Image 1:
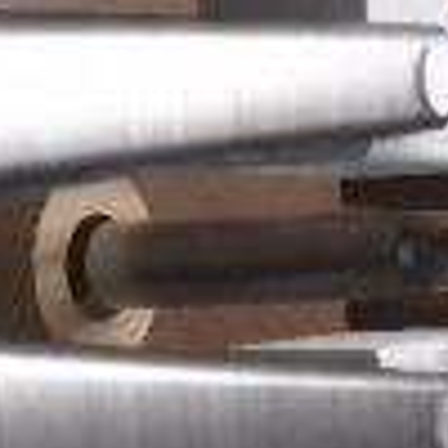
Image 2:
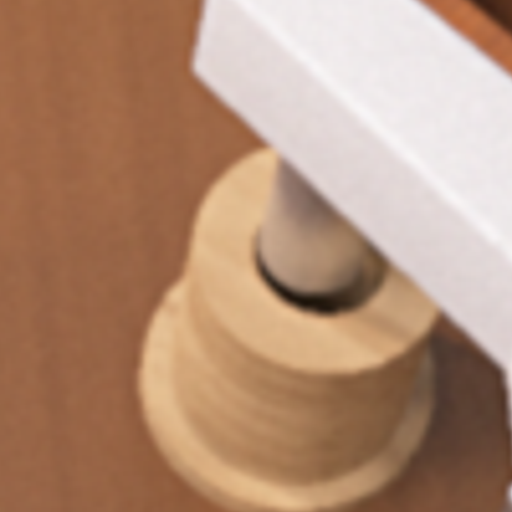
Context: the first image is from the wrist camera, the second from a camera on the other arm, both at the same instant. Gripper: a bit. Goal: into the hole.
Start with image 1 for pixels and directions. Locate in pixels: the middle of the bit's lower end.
(105, 265)
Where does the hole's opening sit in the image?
(99, 267)
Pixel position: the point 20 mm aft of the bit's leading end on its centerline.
(270, 259)
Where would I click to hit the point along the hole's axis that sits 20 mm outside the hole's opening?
(264, 261)
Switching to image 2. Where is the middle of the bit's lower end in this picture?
(312, 248)
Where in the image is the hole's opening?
(321, 254)
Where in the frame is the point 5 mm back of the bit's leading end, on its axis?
(320, 218)
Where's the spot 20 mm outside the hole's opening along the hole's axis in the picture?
(354, 131)
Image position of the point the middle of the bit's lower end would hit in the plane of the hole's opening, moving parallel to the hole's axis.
(311, 249)
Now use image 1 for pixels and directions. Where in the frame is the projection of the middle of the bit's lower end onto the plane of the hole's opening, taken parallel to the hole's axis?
(104, 265)
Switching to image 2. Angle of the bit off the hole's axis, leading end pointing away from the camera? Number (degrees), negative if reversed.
0
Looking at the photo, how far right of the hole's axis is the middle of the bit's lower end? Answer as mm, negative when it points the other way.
-0.8
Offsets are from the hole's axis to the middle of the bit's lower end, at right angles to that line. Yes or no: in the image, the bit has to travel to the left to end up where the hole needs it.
No
